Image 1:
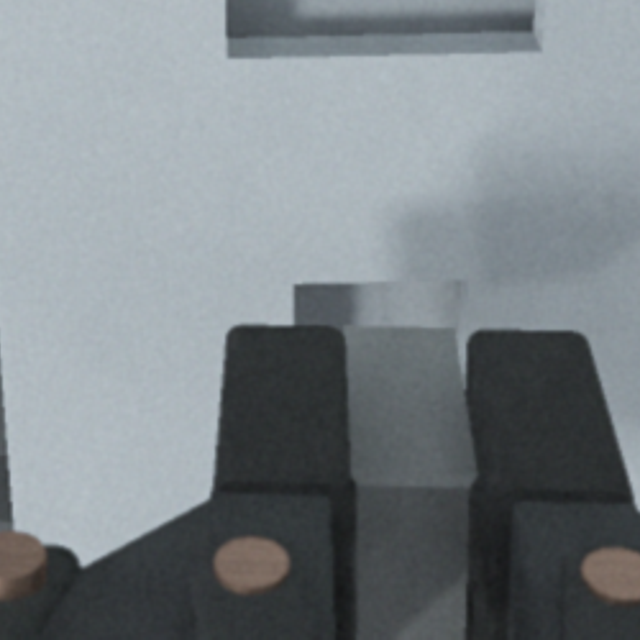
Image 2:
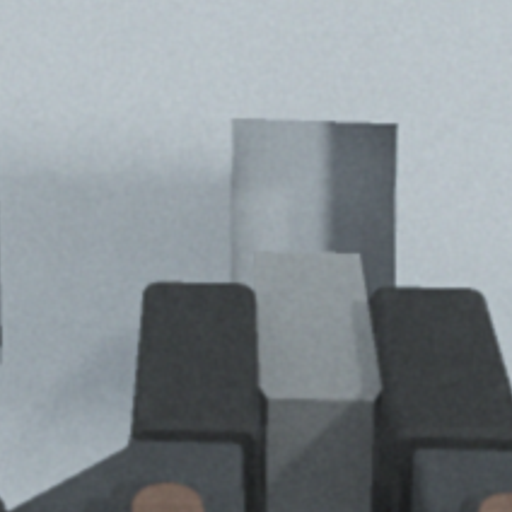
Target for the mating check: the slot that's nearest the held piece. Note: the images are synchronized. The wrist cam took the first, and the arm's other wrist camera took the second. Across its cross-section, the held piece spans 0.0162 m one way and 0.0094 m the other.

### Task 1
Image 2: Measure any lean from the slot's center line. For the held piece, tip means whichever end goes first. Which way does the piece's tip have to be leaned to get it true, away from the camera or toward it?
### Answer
Away
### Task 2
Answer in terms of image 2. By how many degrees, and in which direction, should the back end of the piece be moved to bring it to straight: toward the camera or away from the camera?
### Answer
5°, toward the camera
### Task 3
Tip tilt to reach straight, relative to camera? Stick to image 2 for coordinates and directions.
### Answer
5° away from the camera.
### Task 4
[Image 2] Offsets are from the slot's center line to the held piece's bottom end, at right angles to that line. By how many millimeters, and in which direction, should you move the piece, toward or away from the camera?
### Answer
5 mm toward the camera
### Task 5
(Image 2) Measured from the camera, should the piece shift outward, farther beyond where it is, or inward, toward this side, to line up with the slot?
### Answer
Inward
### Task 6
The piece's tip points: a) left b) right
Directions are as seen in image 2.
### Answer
a
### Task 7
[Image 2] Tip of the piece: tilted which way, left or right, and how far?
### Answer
4° to the left
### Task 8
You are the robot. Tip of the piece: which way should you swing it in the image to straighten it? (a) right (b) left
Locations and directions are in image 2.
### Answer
a
